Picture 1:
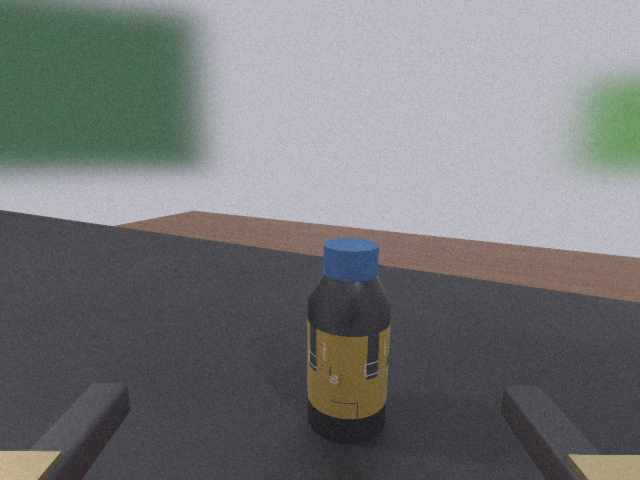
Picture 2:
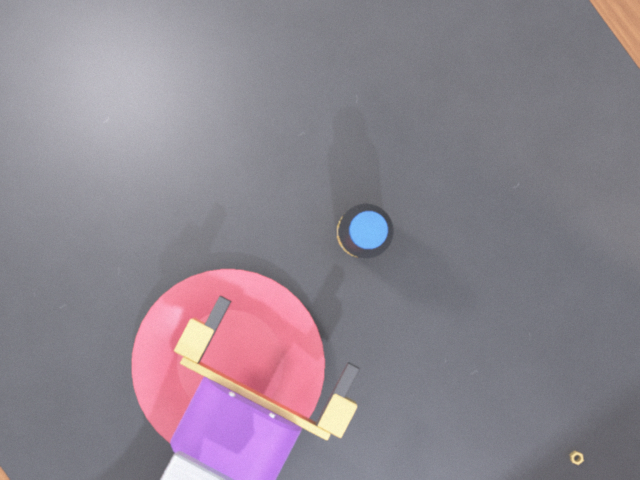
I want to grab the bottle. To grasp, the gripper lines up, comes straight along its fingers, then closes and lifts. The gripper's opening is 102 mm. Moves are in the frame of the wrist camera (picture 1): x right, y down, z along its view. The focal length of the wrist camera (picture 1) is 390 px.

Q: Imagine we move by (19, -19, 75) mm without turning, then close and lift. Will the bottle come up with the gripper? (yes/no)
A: no

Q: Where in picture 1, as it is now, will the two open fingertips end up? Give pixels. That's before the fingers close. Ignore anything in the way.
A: (248, 292) and (467, 294)

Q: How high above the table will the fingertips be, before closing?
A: 81 mm

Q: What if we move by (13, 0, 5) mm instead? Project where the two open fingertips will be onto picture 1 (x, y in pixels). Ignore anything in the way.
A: (183, 391) and (540, 394)

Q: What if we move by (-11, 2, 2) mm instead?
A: (93, 403) and (459, 405)

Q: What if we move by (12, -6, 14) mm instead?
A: (190, 359) and (520, 361)

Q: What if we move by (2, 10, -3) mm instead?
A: (132, 441) and (514, 444)

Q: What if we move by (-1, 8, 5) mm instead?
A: (136, 419) and (492, 422)

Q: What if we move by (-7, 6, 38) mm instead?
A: (161, 373) and (435, 375)
